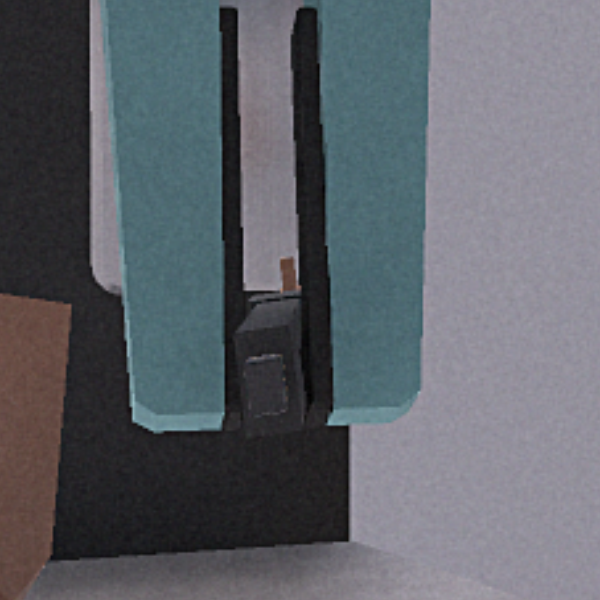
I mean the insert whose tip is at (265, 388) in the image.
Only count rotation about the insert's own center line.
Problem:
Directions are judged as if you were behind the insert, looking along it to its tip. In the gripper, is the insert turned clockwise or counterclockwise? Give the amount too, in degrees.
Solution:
Clockwise, 7°
